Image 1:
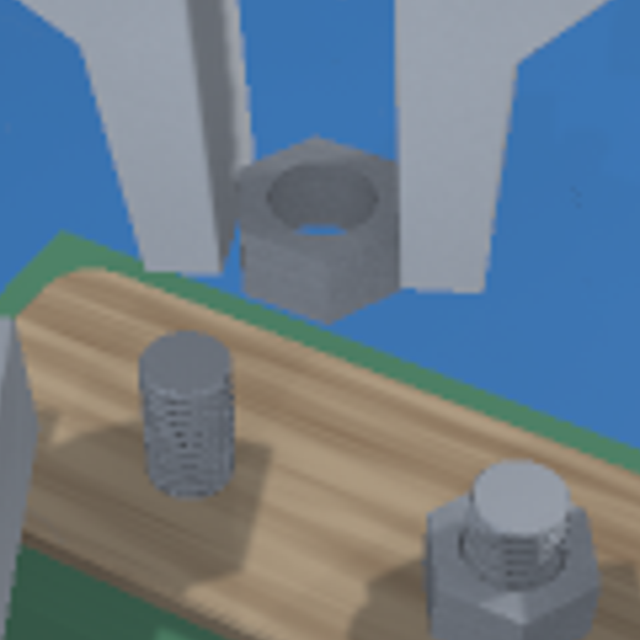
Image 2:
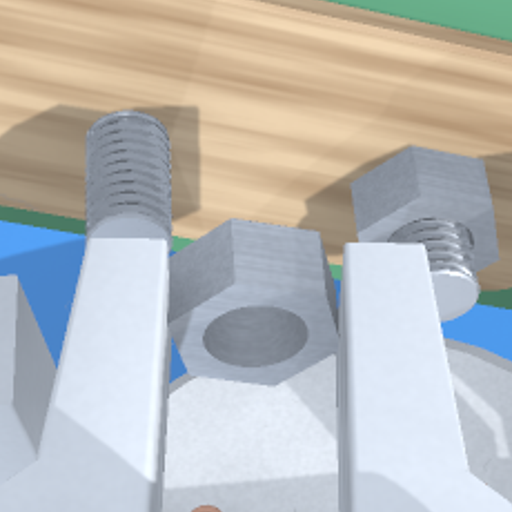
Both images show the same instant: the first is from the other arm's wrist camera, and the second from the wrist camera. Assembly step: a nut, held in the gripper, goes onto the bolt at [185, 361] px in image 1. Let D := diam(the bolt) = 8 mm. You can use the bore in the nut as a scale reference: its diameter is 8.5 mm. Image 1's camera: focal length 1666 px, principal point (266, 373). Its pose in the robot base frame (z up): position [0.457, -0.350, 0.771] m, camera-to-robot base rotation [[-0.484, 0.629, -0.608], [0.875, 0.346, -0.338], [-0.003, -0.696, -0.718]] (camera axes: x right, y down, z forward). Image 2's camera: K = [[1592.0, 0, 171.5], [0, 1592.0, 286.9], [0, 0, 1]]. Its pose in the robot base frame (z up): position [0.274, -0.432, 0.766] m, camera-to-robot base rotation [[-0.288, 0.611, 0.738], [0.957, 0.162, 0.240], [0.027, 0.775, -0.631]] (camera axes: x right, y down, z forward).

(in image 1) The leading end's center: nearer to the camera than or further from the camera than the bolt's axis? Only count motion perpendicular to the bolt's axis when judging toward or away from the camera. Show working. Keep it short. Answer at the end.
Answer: Image 1: leading end at (320, 261), bolt at (185, 361)
Image 2: leading end at (250, 270), bolt at (129, 245)
Let g be the gap along the axis, d the offset away from image 1's camera, and s the offset to the right in image 1
s ≈ 11.1 mm
In image 1 it looks 7.5 mm out along the axis: 0.7 g + 0.71 d - 0.04 s = 7.5
In image 2 it looks 2.2 mm out along the axis: 0.76 g - 0.63 d - 0.15 s = 2.2
Solving: g = 7.9 mm, d = 3.4 mm
Answer: Further

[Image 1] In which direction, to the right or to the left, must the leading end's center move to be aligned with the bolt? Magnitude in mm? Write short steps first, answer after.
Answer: Leading end at (320, 261), bolt at (185, 361)
Gap along the axis ≈ 7.9 mm
Pushed straight on, it lands at (318, 332)
Its miss has a component of 134.0 px to the right
Scale that way ≈ 12.07 px/mm
Offset = 134.0 / 12.07 = 11.1 mm
Answer: 11.1 mm left

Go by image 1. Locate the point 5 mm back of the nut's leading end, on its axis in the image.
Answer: (322, 214)

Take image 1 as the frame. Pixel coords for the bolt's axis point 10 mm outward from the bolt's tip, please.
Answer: (180, 271)

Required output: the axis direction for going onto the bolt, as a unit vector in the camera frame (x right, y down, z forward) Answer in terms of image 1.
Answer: [0.00, 0.70, 0.72]

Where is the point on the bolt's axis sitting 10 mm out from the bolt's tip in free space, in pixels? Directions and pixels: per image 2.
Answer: (130, 334)

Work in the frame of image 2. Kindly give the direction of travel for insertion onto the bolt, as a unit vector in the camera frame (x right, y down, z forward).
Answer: [-0.03, -0.78, 0.63]

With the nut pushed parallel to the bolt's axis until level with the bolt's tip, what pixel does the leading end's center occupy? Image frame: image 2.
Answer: (245, 199)

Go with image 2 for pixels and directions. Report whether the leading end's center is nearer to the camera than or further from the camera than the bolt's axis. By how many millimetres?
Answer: 5.4 mm nearer
